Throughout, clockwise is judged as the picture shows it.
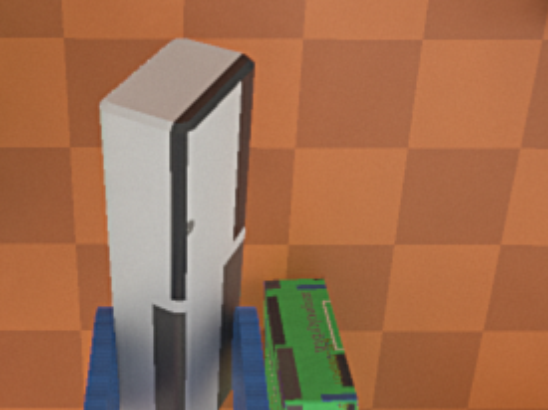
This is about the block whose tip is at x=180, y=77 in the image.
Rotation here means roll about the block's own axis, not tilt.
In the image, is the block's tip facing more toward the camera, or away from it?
toward
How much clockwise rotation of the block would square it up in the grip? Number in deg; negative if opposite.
-29
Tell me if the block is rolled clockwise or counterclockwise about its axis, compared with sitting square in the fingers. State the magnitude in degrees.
clockwise, 29°
